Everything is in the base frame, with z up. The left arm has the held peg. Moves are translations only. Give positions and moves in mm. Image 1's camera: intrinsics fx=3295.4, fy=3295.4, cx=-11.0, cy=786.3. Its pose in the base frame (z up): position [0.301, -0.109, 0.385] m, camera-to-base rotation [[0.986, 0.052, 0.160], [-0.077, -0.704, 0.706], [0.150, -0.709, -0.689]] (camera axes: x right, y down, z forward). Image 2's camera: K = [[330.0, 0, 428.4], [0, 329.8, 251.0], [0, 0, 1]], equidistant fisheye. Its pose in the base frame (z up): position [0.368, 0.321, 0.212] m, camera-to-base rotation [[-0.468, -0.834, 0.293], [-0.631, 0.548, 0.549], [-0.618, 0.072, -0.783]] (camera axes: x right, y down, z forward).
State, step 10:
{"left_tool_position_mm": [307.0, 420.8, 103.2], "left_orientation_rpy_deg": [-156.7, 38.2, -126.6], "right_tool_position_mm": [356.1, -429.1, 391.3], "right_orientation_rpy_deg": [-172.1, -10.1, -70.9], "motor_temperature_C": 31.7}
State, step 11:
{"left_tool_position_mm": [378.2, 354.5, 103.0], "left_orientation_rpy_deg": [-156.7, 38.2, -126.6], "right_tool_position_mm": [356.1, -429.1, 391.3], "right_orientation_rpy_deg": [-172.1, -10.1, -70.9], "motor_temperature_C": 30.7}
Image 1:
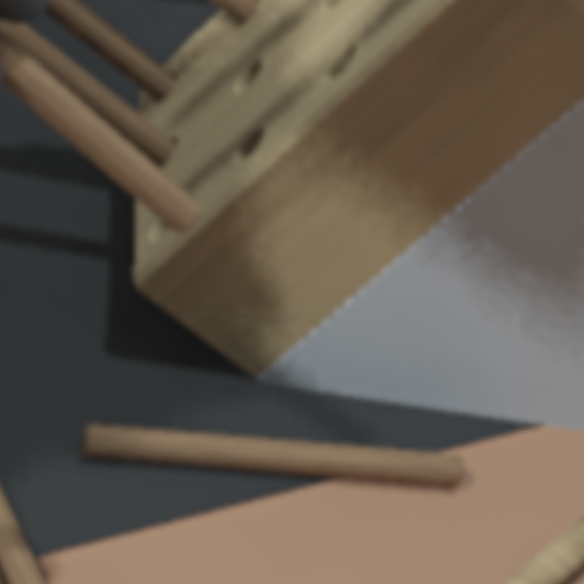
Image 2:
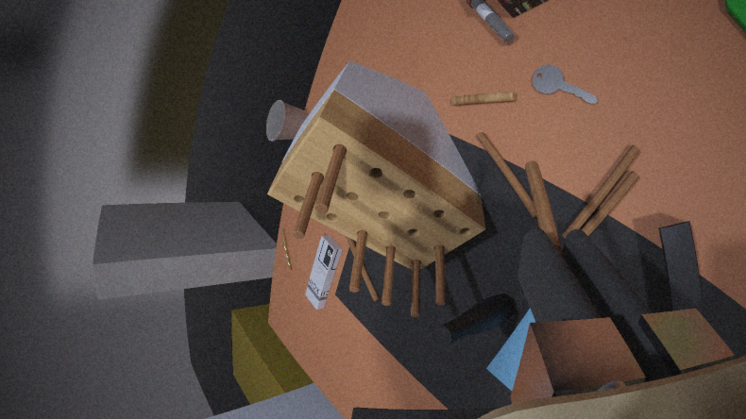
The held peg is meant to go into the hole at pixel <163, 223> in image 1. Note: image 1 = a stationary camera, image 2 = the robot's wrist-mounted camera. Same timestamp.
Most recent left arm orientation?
[-156.7, 38.2, -126.6]
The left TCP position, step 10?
[307.0, 420.8, 103.2]
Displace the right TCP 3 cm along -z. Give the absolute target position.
[356.1, -429.1, 361.3]
